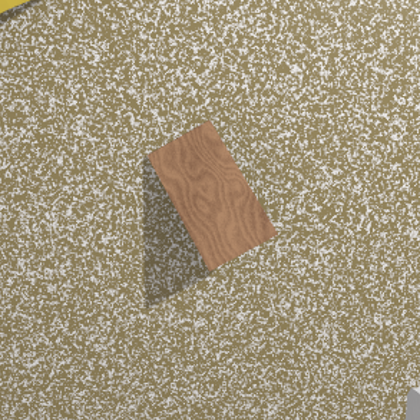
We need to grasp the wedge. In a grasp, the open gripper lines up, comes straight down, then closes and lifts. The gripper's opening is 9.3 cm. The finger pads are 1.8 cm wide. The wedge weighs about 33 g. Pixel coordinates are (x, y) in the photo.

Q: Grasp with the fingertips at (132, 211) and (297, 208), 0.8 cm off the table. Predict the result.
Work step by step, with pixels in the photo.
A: Way in: clear.
The fingers overlap it by 3.0 cm from their tips.
Width at the pads: 5.4 cm
Once gripped, the pads press on it about 5° from head-on.
Weight: about 33 g
Center of mass: (215, 205), 0.6 cm horizontally from the middle of where it's gripped
The pads can hold that.
Answer: It's held firmly, and lifts cleanly.
